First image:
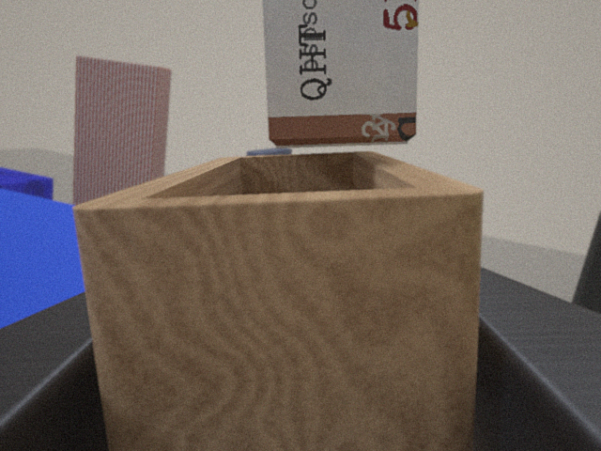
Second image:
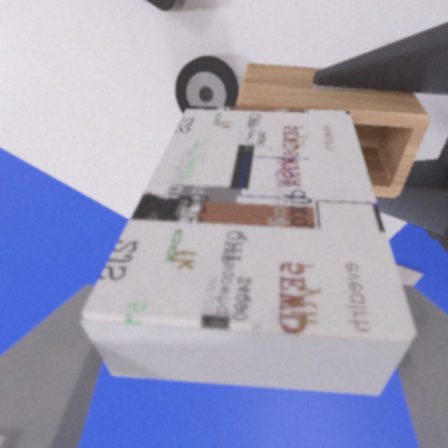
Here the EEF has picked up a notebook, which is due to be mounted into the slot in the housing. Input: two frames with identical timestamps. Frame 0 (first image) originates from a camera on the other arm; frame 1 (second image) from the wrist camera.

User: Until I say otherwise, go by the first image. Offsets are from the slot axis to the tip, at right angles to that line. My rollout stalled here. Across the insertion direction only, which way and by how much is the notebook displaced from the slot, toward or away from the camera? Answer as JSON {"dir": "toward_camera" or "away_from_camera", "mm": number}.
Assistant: {"dir": "away_from_camera", "mm": 24.8}
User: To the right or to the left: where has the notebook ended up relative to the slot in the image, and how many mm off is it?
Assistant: To the right, 6.9 mm
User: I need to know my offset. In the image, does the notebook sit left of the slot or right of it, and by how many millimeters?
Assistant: Right of it, 6.9 mm
